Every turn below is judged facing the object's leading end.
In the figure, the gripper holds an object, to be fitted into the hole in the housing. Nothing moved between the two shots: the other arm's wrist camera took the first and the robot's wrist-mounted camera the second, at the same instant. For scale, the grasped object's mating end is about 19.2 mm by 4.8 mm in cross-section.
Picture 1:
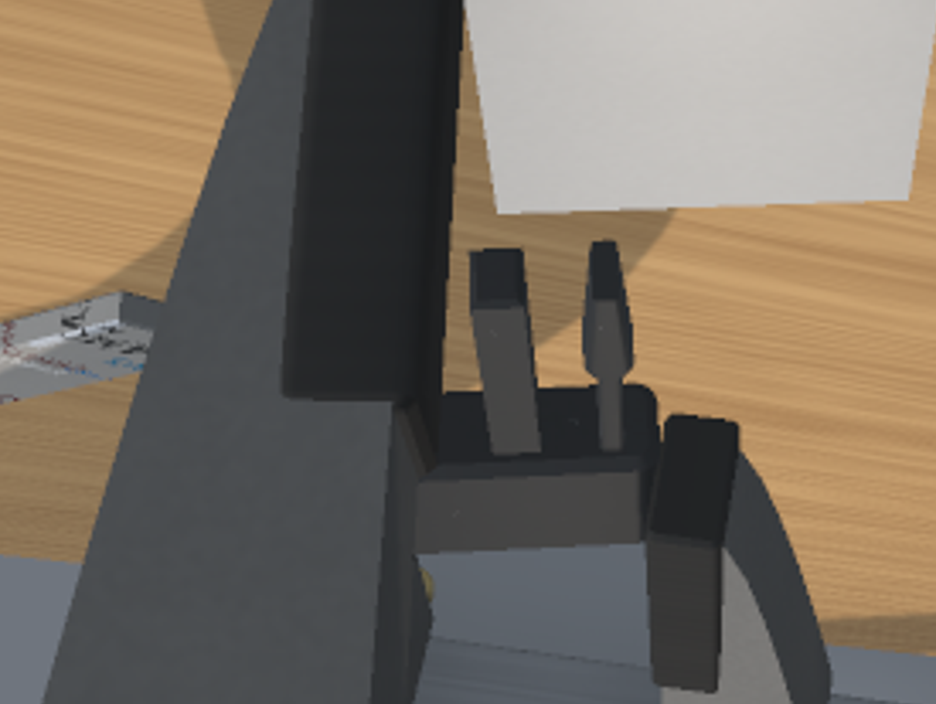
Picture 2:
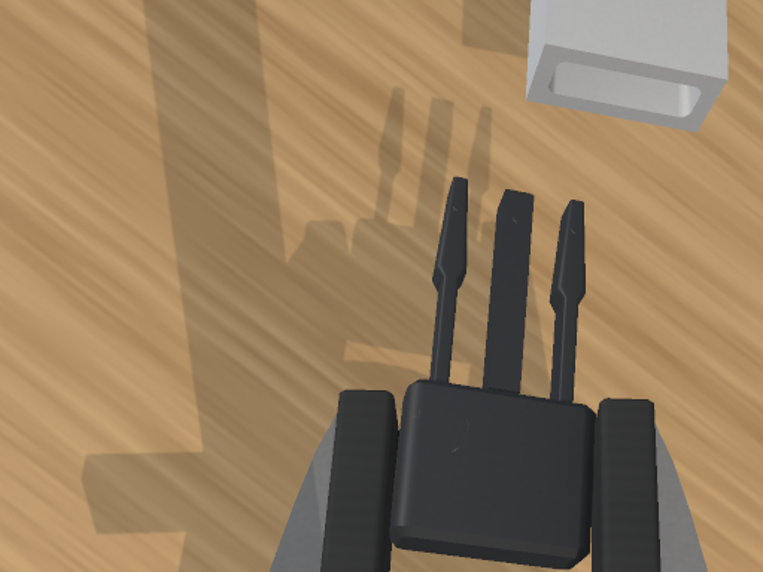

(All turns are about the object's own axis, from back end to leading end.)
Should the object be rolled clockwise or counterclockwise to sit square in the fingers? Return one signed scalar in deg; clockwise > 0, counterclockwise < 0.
12
